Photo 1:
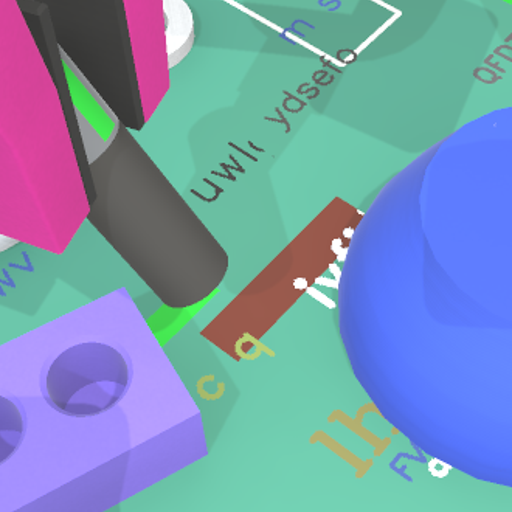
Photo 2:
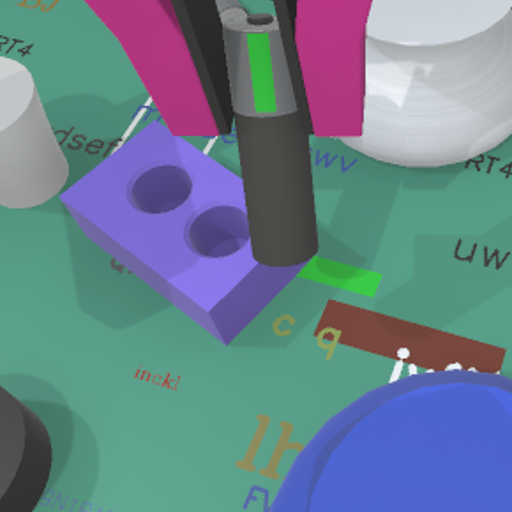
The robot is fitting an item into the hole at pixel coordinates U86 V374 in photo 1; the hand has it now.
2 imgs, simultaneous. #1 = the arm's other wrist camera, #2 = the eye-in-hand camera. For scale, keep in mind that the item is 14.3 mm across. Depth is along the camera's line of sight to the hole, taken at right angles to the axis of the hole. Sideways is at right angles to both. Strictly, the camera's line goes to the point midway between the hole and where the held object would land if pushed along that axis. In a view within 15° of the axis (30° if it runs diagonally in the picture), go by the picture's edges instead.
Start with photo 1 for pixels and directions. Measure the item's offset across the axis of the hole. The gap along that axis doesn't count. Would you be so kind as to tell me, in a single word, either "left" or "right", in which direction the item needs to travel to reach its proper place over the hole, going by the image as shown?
left
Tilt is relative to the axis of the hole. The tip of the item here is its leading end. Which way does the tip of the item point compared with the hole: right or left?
Right
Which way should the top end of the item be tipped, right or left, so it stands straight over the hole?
It should be tipped right.
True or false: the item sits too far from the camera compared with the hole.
True
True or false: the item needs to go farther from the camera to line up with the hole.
False
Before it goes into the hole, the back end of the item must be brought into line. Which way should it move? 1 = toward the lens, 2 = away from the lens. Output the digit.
1
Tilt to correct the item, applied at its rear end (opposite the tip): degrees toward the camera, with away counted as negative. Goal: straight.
19°
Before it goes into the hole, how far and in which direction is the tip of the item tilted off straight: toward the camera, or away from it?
19° toward the camera
